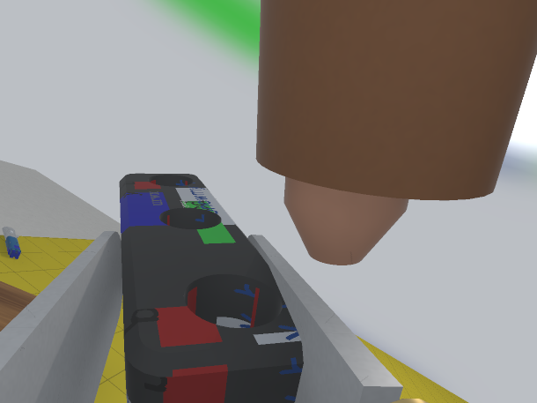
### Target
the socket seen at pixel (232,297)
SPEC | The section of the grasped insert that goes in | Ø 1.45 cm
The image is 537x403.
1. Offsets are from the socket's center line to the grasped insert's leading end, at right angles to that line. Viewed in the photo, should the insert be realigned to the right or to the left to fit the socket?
Left

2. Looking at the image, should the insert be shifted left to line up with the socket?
Yes

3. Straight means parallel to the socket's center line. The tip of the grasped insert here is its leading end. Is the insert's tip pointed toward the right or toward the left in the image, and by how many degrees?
Toward the right, 6°

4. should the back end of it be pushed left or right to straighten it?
right

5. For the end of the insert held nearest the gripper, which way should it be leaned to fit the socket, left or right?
right
